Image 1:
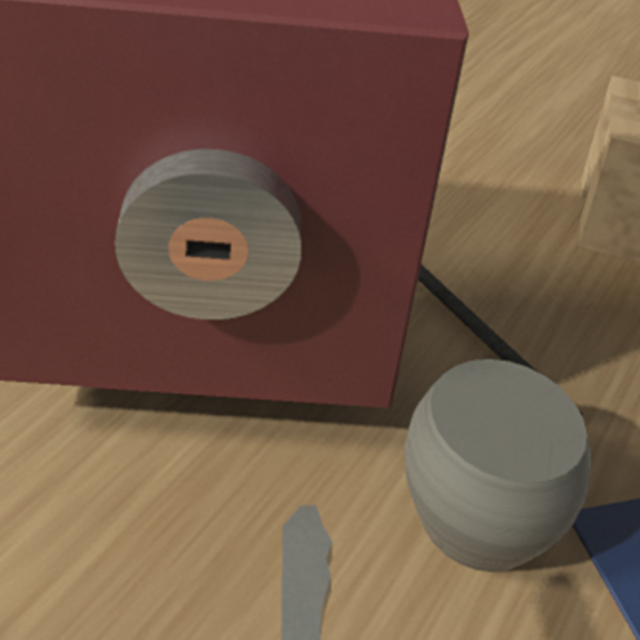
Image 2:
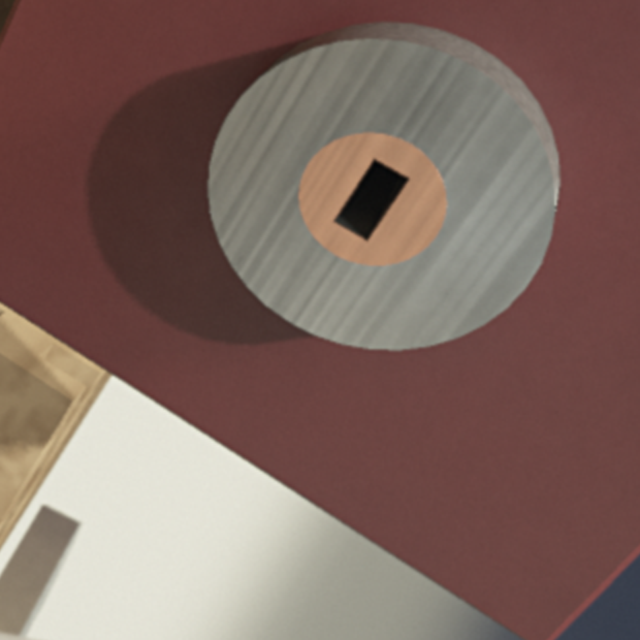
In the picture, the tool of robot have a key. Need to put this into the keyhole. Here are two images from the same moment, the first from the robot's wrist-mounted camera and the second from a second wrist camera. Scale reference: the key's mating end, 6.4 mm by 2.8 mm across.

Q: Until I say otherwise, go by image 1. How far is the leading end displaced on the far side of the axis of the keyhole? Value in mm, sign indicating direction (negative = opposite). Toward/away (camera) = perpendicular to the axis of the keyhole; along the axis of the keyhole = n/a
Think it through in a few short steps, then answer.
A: Image 1: leading end at x=308, y=513, keyhole at x=208, y=249
Image 2: leading end at x=60, y=523, keyhole at x=370, y=200
Let g be the gap along the axis, d the offset away from image 1's camera, and s the offset to the right in image 1
s ≈ 15.5 mm
In image 1 it looks 31.0 mm out along the axis: 0.64 g + 0.77 d - 0.06 s = 31.0
In image 2 it looks -8.2 mm across the axis (right is positive): -1.0 d - 0.05 s = -8.2
Solving: g = 41.0 mm, d = 7.4 mm
Final answer: 7.4
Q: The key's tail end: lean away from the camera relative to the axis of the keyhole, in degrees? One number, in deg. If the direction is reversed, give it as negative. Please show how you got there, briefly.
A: Leading end at x=308, y=513
10 mm back along its center line: x=309, y=584
If it were straight, that would be at x=309, y=587
The difference has a component of 3.3 px nearer to the camera
At about 5.35 px/mm, that's 3.3 / 5.35 = 0.6 mm
Its tail end leans asin(0.6 / 10) = 3° that way, so its leading end points further from the camera
Final answer: -3
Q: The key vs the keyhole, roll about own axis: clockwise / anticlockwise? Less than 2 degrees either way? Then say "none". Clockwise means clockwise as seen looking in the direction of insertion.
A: Anticlockwise
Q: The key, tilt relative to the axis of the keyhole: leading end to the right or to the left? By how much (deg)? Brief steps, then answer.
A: Leading end at x=308, y=513
10 mm back along its center line: x=309, y=584
If it were straight, that would be at x=309, y=587
The difference has a component of 0.4 px to the left
At about 8.61 px/mm, that's 0.4 / 8.61 = 0.0 mm
Its tail end leans asin(0.0 / 10) = 0° that way
Final answer: 0 degrees
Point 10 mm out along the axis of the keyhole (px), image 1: x=203, y=293
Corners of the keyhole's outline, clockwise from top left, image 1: x=186, y=239, x=231, y=242, x=230, y=260, x=185, y=256
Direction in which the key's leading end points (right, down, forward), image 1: [0.00, -0.44, 0.90]
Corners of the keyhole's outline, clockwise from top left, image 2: x=374, y=157, x=410, y=178, x=367, y=241, x=332, y=221
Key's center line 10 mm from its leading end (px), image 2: x=10, y=612
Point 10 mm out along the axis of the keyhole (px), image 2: x=349, y=240
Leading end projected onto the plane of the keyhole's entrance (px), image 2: x=220, y=294
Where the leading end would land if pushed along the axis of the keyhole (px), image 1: x=304, y=290
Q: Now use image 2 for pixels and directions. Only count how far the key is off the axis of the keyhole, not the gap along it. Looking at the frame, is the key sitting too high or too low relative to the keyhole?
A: Too low
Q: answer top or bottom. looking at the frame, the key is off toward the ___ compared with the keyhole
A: bottom
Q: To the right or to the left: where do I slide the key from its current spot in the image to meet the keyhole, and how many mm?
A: To the right, 12.3 mm
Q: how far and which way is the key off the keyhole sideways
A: 12.3 mm left
